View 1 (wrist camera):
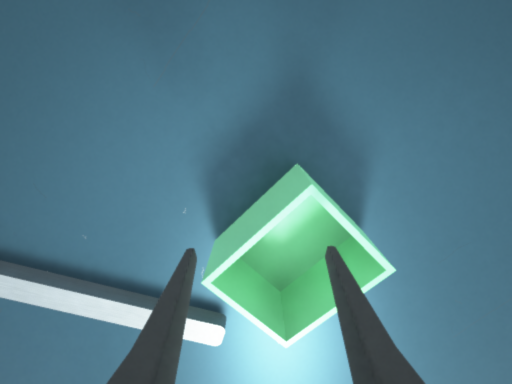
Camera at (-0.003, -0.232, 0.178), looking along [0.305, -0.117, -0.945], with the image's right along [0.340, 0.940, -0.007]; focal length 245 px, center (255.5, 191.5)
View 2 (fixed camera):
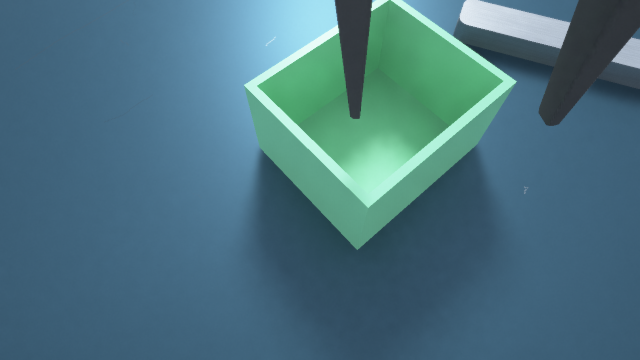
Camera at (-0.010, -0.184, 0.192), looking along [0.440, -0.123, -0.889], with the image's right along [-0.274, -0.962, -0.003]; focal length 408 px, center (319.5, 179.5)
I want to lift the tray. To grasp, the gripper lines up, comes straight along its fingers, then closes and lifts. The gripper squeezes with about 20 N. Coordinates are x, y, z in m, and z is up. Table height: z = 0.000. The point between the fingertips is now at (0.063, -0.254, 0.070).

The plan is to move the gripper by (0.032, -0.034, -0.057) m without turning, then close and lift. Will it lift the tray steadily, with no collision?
Yes

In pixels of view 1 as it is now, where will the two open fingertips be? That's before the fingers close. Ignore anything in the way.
(190, 258) and (274, 257)

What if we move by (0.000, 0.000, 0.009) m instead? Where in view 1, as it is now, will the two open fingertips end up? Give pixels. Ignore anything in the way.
(191, 264) and (331, 262)

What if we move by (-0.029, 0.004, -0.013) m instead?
(185, 191) and (312, 188)

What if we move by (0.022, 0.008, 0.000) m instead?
(226, 283) and (350, 281)

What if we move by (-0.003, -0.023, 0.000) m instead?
(152, 261) and (280, 259)

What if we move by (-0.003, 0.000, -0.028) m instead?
(204, 223) and (312, 221)

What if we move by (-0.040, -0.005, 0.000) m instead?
(150, 186) and (293, 183)

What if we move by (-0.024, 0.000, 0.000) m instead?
(175, 213) and (313, 210)

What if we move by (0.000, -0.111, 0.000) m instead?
(15, 310) and (132, 309)
